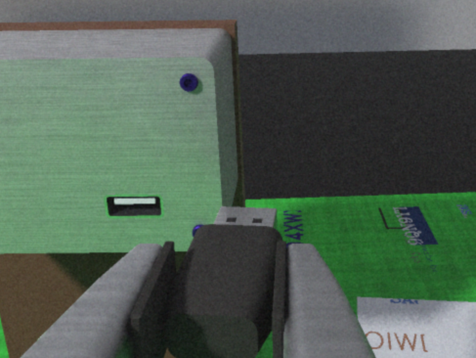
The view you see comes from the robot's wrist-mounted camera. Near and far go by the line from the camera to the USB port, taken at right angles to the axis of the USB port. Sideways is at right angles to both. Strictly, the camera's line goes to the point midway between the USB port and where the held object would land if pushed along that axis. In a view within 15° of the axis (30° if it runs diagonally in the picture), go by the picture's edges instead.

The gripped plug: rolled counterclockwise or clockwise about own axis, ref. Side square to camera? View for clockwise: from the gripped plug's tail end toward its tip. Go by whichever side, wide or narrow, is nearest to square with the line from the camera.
Counterclockwise
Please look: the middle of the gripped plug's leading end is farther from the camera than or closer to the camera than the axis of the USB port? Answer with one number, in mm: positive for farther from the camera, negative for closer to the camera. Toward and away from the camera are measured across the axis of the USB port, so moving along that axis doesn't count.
-14.4
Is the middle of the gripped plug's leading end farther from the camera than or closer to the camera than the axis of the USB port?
Closer
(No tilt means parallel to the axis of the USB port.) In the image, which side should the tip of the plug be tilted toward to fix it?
Left
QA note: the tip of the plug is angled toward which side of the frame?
Right
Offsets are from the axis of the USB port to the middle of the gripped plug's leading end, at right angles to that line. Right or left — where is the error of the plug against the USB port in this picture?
Right
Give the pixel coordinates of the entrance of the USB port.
[134, 206]
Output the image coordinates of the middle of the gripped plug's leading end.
[248, 216]
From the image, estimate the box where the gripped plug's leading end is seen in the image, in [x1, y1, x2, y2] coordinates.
[220, 205, 277, 226]
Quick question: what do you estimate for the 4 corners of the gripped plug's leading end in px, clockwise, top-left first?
[220, 205], [276, 207], [277, 226], [221, 224]
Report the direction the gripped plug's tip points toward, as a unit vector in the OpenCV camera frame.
[0.07, -0.29, 0.95]
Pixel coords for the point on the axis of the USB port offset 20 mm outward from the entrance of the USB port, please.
[106, 255]
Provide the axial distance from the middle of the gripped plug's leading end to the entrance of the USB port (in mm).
12.4
